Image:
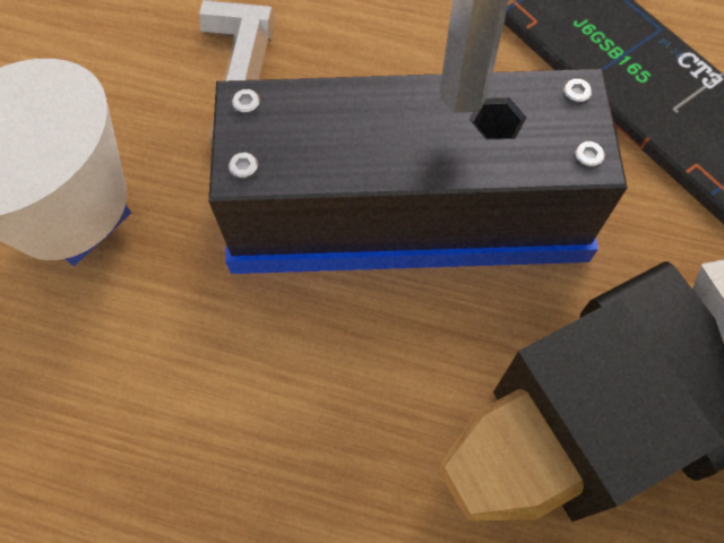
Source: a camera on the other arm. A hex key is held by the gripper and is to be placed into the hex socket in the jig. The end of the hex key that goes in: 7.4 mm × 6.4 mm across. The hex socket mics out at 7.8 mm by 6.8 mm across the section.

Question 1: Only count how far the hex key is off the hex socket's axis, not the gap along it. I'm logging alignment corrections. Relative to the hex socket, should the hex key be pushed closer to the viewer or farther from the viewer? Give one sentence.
It should be pushed farther from the viewer.
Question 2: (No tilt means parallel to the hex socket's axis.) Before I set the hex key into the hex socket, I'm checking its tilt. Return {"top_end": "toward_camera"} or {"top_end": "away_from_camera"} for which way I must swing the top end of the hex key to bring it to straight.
{"top_end": "toward_camera"}
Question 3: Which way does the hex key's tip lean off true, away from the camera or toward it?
Toward
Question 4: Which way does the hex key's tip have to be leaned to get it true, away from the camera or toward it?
Away
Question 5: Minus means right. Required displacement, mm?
-6.0 mm
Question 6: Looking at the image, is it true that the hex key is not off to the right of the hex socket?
Yes
